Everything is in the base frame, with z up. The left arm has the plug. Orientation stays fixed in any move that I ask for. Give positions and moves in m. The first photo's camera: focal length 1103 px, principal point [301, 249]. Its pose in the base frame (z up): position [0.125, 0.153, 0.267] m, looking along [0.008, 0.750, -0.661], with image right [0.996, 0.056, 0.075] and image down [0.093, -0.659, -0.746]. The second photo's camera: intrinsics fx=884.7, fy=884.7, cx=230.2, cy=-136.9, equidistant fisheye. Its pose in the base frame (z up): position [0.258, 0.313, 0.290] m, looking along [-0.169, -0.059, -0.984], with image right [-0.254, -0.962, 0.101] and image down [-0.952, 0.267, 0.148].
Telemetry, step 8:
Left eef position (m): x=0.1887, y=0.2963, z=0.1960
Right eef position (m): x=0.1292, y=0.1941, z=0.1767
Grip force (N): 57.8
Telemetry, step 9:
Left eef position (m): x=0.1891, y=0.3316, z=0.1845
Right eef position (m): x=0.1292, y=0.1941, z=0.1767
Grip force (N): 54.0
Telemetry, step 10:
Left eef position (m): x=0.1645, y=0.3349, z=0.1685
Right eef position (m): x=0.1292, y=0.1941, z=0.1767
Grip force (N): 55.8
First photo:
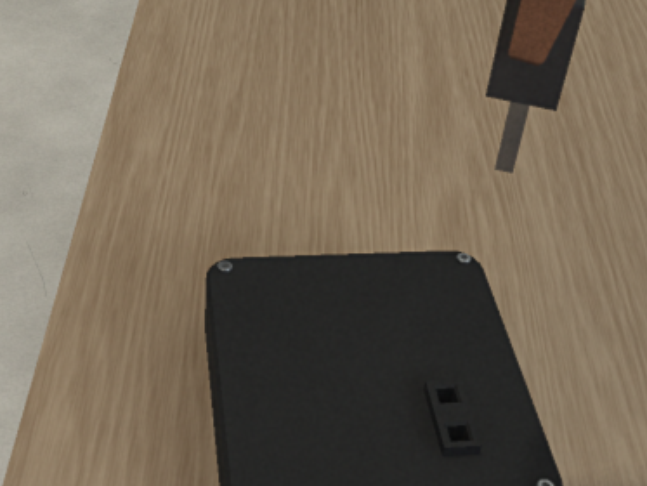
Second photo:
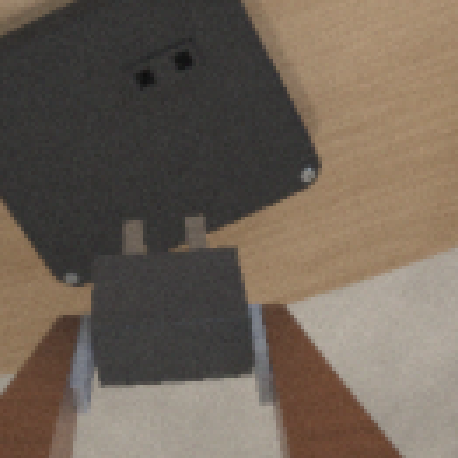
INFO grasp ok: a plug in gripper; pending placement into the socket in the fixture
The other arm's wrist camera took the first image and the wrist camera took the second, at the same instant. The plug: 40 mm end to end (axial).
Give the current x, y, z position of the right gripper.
x=0.1292, y=0.1941, z=0.1767

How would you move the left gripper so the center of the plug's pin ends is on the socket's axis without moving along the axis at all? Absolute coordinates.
x=0.1661, y=0.3320, z=0.1685
